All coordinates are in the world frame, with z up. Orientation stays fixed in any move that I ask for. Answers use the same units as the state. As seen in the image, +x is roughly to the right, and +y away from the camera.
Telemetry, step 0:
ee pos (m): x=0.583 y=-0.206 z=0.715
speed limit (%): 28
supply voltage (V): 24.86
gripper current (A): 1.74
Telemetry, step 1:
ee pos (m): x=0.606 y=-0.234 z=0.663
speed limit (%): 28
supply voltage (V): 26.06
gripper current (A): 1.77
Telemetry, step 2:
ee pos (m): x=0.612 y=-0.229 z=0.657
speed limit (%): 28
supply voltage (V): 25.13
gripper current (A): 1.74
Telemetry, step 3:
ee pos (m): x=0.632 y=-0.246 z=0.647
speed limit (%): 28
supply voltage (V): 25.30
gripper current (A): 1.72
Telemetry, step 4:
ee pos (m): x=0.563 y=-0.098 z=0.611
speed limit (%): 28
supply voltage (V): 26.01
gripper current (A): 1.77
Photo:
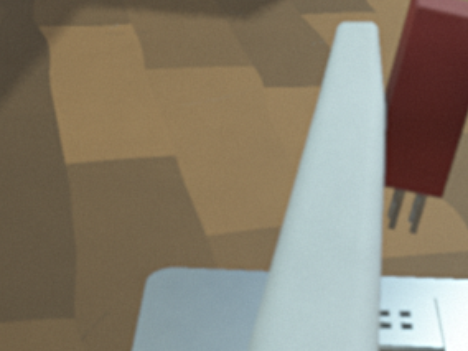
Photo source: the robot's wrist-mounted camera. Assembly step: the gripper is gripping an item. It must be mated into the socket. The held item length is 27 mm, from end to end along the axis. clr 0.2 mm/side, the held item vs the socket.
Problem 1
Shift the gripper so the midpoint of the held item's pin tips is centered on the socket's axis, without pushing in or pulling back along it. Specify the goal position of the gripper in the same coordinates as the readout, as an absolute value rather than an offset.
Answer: x=0.563 y=-0.099 z=0.611
